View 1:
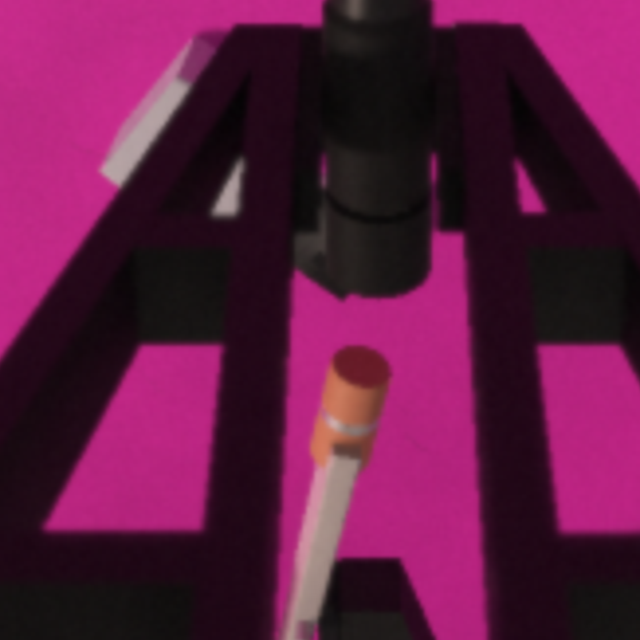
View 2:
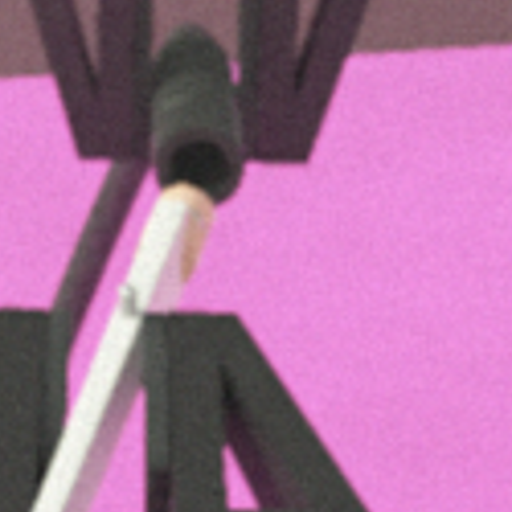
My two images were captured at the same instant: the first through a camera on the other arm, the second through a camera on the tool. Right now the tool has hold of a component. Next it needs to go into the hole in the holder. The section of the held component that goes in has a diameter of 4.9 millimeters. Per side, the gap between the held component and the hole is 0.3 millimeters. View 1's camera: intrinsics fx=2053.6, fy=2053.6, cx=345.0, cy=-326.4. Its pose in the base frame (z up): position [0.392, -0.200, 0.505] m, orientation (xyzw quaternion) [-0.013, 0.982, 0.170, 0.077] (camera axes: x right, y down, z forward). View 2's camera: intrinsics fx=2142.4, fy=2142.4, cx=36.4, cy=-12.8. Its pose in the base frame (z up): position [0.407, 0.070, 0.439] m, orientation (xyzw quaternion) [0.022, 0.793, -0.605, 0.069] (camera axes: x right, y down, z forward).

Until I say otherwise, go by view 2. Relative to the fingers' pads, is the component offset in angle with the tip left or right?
right
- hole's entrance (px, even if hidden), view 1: (379,263)
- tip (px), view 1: (361,366)
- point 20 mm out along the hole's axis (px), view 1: (380,465)
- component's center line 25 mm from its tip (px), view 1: (303,599)
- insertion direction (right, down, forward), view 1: [-0.01, -0.92, -0.39]
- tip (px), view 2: (185,212)
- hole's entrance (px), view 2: (199,169)
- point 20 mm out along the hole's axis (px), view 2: (207,274)
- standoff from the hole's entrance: 9.6 mm
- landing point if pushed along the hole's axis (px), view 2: (182,165)
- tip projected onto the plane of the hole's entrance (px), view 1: (360,266)
